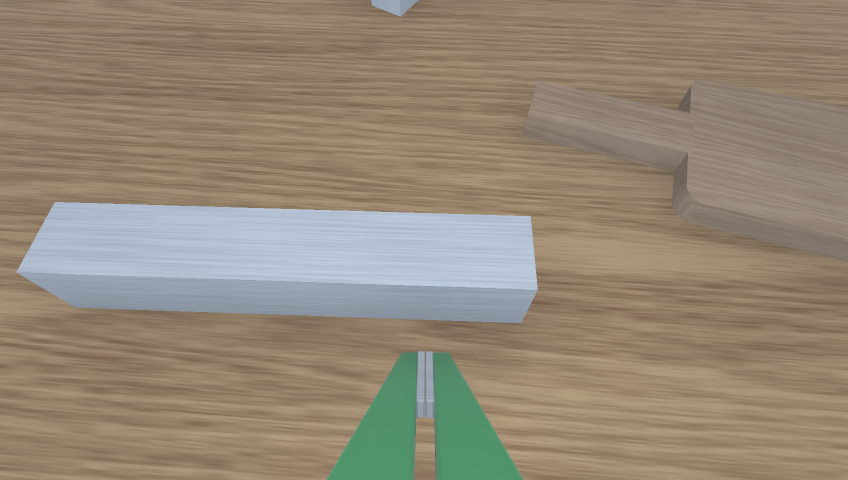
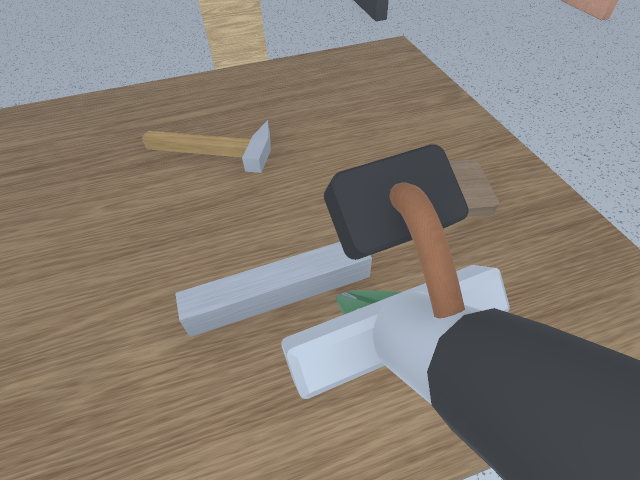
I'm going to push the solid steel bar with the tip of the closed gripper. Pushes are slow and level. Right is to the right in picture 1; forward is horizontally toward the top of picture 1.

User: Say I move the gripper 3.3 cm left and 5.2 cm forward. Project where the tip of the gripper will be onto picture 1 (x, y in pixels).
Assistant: (341, 227)

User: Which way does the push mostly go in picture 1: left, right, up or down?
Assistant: up

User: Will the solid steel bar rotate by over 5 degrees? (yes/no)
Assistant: yes
